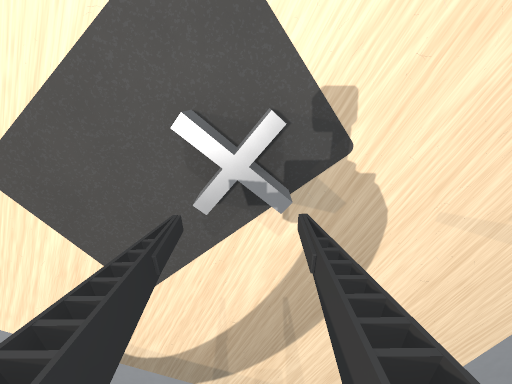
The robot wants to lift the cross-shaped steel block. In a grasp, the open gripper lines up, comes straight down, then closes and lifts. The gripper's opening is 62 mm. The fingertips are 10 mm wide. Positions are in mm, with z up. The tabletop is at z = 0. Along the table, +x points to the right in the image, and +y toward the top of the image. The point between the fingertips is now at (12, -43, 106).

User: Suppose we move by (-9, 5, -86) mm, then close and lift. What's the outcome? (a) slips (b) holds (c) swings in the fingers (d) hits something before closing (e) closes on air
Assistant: b

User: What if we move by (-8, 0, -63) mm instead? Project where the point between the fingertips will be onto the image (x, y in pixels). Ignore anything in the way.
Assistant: (235, 180)

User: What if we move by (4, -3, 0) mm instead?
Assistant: (248, 227)
